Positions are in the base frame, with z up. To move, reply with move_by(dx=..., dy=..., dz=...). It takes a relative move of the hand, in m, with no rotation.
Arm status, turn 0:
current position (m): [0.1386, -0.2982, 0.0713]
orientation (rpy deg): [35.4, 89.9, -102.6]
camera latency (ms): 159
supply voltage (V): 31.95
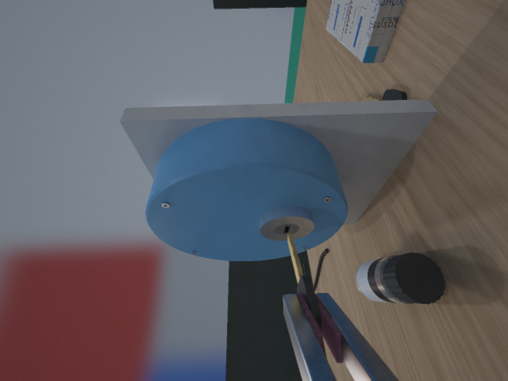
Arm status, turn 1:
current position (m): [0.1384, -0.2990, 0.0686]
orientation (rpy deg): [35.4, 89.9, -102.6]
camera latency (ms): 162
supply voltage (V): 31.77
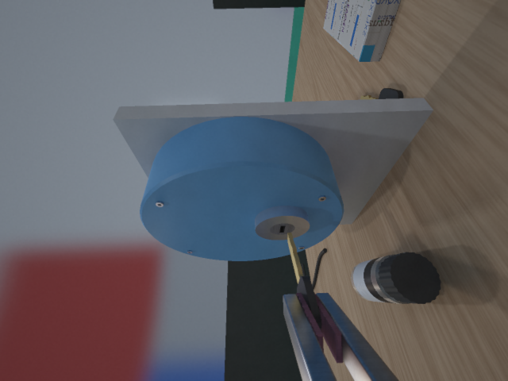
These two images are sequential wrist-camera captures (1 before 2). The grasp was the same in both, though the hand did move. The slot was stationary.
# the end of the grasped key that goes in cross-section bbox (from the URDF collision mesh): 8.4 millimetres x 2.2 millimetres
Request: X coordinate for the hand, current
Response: 0.1384
